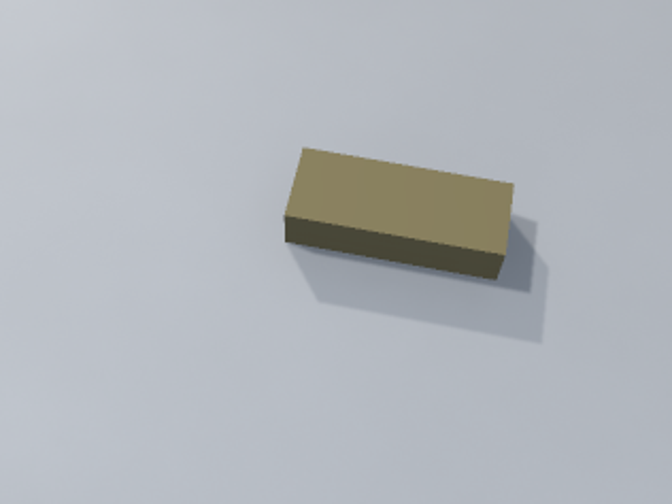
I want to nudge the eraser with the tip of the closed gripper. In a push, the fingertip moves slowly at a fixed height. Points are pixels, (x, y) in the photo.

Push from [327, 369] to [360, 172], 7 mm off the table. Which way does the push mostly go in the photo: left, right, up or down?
up

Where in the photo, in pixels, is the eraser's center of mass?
[398, 213]

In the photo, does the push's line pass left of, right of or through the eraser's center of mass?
Left of it

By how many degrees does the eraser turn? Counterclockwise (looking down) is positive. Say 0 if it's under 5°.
-46
